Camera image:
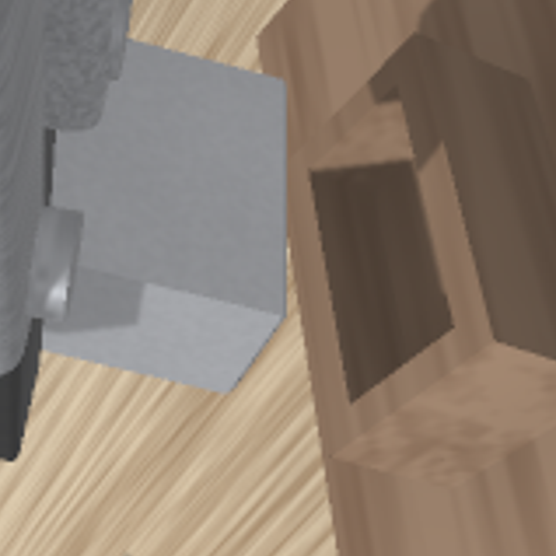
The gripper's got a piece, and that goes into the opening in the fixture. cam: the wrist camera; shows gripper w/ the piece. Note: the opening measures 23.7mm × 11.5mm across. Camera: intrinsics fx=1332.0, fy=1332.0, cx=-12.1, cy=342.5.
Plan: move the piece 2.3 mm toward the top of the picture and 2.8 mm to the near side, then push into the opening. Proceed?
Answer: Not yet. That move goes the wrong way. Swing the piece's back end 4 degrees toward the top of the picture and 14 degrees to the near side, pivoting on its leading end. Shift the piece 2.3 mm toward the top of the picture and 2.8 mm to the far side. Then guide it straight in.
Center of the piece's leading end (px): (262, 234)
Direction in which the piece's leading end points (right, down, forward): [0.97, 0.23, 0.11]
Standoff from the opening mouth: 11.2 mm
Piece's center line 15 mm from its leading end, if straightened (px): (82, 175)
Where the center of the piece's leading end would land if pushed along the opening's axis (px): (383, 275)
